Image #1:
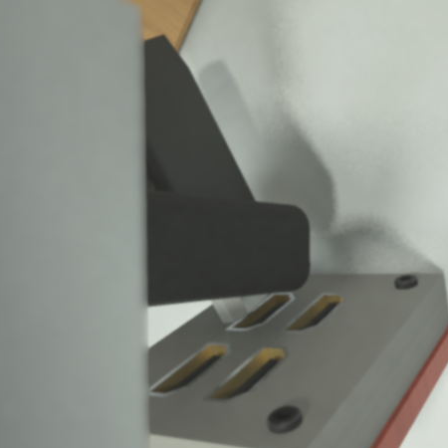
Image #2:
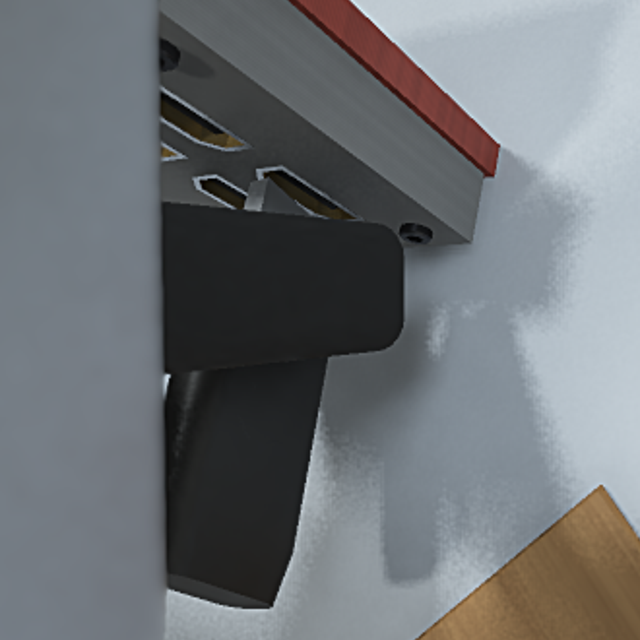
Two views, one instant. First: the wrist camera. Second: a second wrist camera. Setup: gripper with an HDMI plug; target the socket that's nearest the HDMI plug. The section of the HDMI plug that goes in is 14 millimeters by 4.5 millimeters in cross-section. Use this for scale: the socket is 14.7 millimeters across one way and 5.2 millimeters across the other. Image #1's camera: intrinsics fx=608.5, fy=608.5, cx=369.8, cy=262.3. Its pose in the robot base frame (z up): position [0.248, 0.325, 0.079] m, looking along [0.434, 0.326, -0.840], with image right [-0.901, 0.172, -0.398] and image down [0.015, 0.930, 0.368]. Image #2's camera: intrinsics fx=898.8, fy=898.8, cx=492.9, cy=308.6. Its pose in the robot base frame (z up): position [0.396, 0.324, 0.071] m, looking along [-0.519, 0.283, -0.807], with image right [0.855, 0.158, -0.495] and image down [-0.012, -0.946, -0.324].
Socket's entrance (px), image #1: (265, 310)
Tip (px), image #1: (255, 300)
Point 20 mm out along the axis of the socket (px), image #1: (239, 208)
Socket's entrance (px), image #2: (306, 196)
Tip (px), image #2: (289, 211)
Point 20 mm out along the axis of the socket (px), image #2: (270, 345)
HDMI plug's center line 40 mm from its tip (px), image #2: (219, 526)
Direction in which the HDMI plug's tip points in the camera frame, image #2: [0.07, -0.88, 0.48]
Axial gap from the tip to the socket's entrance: 3.0 mm
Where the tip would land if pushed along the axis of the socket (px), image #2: (294, 189)
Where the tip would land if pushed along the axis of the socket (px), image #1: (259, 315)
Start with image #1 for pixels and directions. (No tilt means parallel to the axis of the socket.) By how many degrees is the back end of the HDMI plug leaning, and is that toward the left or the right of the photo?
12.7°, toward the left.
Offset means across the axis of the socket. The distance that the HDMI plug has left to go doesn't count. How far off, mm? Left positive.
1.4 mm
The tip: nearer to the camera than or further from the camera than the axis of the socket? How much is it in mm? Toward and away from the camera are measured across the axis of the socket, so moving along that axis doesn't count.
Nearer, 1.7 mm
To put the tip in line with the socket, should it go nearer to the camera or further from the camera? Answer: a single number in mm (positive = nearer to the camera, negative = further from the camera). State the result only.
-1.7
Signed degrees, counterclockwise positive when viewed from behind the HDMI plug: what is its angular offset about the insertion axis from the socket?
-3.0
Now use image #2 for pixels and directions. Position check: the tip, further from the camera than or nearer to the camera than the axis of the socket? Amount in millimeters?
Nearer, 1.5 mm
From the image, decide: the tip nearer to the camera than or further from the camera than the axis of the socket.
Nearer
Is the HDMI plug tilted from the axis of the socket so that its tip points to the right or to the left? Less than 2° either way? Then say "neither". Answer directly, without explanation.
neither
